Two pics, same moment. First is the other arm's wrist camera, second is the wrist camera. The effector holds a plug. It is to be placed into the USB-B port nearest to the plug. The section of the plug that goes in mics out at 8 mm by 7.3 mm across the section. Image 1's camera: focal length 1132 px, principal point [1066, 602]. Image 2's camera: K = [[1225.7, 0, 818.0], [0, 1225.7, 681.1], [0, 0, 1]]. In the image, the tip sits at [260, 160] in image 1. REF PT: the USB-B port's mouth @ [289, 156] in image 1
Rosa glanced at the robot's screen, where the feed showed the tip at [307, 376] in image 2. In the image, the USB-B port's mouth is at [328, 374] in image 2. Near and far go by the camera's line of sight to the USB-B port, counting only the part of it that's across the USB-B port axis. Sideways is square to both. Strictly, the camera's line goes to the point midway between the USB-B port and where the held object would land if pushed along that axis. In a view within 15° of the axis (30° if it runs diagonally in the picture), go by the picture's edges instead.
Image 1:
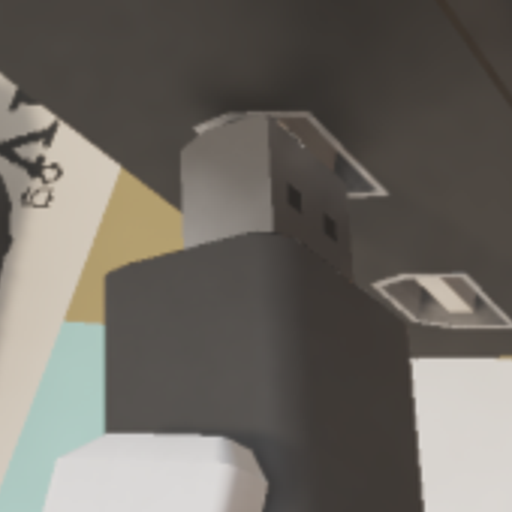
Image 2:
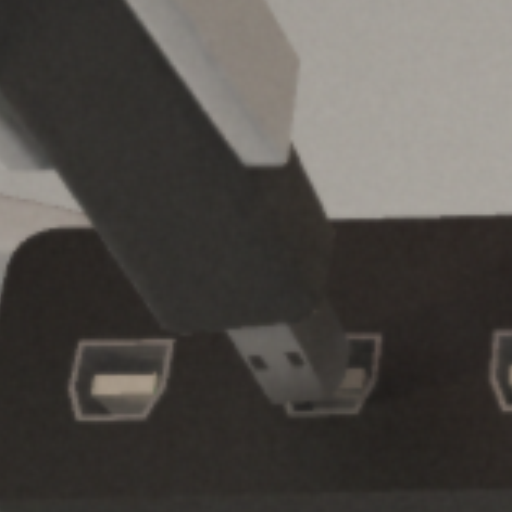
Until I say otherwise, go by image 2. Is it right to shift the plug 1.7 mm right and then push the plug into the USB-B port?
Not yet. Tilt the plug's rear end 6.4 deg left and 10.7 deg to the near side, pivoting on its tip. Twist it 4.4 deg clockwise, as seen from its rear end. Then make that move, and push it straight in.
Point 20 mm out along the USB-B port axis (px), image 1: [246, 404]
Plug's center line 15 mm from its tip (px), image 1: [269, 339]
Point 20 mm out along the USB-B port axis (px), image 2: [230, 244]
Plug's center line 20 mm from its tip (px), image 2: [209, 206]
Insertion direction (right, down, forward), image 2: [0.03, 0.32, 0.95]
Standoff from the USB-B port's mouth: 1.3 mm
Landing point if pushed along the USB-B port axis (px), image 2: [313, 383]
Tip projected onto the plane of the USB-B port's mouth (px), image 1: [263, 144]
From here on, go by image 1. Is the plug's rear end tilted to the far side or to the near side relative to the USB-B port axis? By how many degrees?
8.9 deg to the near side
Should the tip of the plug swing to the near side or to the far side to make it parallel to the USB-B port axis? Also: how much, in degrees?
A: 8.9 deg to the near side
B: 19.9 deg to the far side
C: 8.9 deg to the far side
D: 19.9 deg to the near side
A
